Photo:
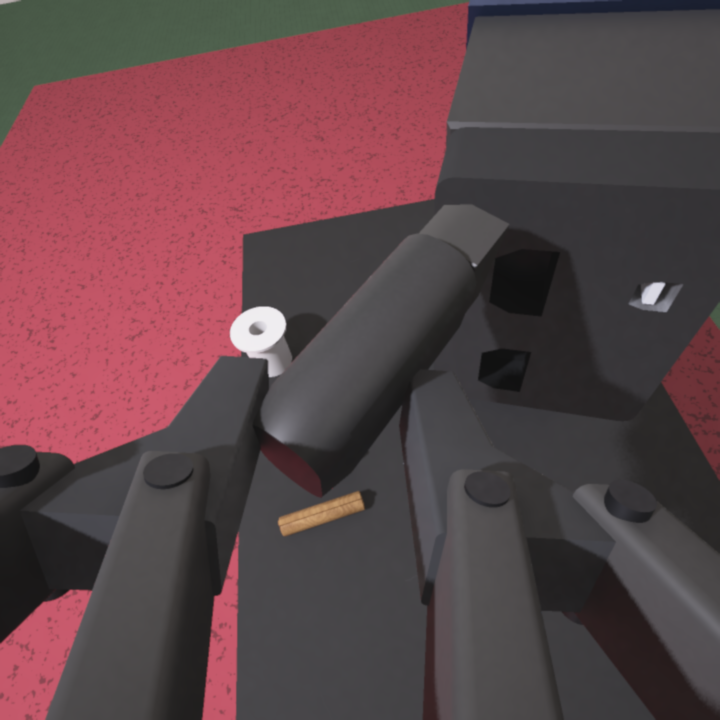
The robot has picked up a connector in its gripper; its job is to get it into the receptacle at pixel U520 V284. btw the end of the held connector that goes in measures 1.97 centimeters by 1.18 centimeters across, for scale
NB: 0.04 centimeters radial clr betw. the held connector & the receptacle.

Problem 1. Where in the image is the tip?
(464, 247)
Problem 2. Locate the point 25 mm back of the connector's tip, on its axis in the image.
(389, 340)
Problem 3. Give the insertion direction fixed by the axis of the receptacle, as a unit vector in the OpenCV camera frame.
[0.24, -0.82, 0.52]
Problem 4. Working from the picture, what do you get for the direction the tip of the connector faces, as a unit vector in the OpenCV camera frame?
[0.58, -0.71, 0.40]
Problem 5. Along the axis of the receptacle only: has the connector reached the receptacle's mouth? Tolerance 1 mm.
No
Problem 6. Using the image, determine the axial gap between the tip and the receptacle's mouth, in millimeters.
11.0 mm
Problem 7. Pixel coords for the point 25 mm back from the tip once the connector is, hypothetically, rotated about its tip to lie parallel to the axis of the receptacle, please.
(443, 356)
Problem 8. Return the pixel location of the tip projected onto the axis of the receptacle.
(517, 322)
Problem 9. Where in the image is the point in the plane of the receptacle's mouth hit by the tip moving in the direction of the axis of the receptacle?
(472, 208)
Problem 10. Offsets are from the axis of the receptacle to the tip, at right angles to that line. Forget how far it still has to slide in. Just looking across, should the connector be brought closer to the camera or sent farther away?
farther away
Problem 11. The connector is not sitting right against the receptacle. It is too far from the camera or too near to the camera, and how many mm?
Too near to the camera, by 19.6 mm.
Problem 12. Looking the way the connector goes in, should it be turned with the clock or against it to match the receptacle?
Against it
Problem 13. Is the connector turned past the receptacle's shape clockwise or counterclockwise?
clockwise
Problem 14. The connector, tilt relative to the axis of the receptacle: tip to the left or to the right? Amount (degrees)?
Right, 21.7°
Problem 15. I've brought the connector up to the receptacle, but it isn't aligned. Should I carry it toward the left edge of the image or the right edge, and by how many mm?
The right edge, 11.8 mm
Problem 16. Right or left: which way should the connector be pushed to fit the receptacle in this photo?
It should be pushed to the right.
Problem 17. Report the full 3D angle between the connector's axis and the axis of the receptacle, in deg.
21.7°
